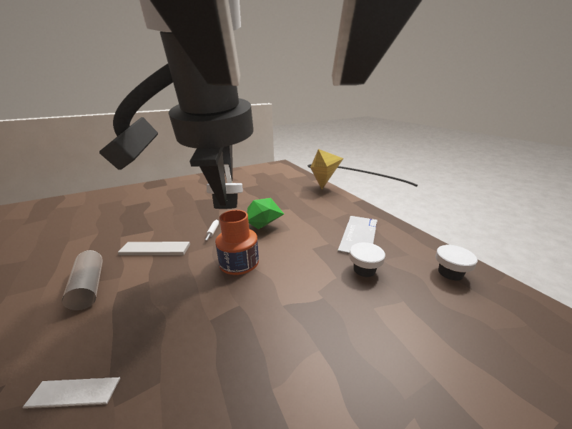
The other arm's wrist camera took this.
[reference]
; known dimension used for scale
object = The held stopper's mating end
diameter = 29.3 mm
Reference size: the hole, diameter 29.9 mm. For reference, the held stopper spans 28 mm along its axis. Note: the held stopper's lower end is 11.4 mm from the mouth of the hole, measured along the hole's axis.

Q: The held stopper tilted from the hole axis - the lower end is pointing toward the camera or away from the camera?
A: toward
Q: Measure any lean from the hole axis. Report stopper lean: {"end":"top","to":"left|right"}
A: {"end":"top","to":"right"}
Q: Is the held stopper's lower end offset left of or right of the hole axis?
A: left
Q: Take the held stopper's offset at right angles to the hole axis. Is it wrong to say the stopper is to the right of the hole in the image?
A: Yes
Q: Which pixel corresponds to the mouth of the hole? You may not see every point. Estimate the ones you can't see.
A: (233, 215)
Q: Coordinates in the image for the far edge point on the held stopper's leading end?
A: (225, 206)
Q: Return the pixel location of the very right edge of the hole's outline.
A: (246, 214)
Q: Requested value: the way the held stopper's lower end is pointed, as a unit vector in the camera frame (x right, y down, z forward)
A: [0.00, 0.99, 0.15]
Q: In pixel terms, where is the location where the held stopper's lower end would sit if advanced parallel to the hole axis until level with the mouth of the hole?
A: (226, 216)
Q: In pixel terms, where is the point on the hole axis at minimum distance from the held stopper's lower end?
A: (232, 207)
